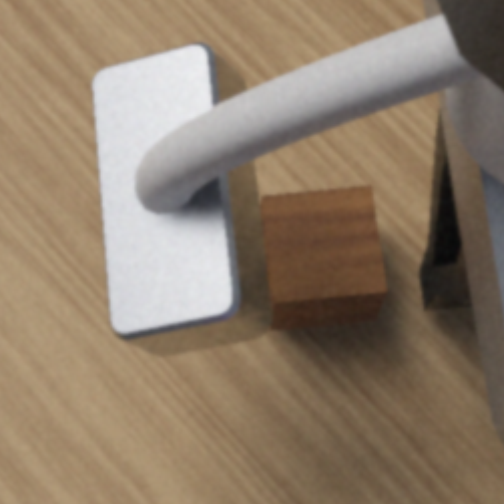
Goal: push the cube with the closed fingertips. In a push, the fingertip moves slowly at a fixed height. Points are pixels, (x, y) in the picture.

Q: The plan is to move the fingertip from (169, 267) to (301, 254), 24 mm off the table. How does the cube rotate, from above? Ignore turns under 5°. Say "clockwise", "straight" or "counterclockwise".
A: straight

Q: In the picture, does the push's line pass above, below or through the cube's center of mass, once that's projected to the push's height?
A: Through it

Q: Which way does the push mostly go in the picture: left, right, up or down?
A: right
